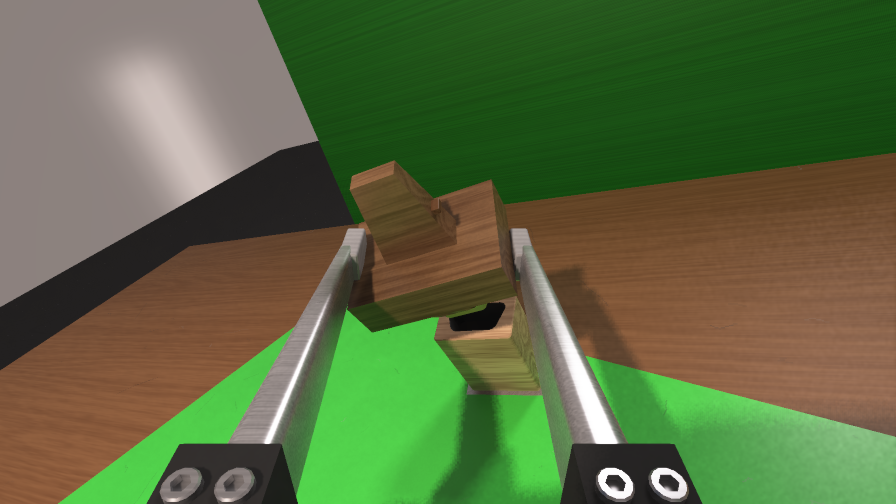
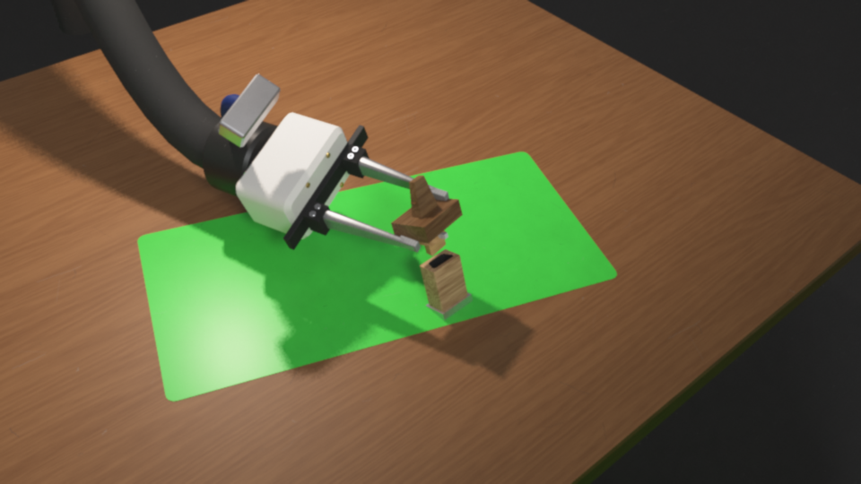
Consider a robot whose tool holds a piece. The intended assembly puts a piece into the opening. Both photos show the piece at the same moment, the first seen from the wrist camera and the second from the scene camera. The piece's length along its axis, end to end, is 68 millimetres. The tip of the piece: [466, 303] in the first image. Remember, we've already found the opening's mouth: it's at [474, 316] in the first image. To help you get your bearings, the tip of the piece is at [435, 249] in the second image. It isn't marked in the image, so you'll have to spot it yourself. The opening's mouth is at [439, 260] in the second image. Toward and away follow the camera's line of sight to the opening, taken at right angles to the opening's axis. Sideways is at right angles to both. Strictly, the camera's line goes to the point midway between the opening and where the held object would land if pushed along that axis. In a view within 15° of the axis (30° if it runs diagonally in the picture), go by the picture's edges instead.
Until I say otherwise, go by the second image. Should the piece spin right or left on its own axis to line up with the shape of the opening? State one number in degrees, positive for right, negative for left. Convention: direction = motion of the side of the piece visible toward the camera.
-11.7

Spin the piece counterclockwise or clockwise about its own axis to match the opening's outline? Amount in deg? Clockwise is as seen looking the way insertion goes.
Clockwise, 11.7 degrees

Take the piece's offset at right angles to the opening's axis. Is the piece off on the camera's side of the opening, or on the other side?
the other side

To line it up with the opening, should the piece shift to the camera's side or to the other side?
the camera's side

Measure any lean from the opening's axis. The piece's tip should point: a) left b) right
a

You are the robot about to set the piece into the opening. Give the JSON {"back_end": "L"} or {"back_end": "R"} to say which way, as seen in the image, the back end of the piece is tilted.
{"back_end": "L"}

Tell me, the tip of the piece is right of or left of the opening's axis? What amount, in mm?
Left, 1.7 mm

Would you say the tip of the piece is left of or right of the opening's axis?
Left

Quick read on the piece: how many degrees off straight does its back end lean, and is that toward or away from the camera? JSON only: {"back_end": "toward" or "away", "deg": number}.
{"back_end": "away", "deg": 3.5}

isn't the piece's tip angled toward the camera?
yes

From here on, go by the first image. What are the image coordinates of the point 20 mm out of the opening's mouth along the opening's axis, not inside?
[455, 285]

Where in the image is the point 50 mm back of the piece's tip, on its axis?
[402, 217]

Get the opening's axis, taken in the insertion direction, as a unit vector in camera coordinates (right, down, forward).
[0.38, 0.64, 0.66]

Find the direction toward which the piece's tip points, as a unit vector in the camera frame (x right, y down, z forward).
[0.40, 0.59, 0.71]

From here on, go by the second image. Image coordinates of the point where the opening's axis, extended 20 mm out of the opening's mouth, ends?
[435, 240]

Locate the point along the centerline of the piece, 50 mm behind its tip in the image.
[421, 197]

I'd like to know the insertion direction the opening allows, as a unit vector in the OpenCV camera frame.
[0.19, 0.84, 0.50]

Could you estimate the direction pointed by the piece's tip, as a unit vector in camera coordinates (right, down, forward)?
[0.23, 0.86, 0.45]

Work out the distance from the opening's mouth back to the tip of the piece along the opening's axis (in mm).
11.0 mm

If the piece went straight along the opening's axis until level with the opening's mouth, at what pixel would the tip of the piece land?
[437, 260]

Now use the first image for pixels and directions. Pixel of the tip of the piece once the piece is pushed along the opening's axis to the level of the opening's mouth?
[476, 320]
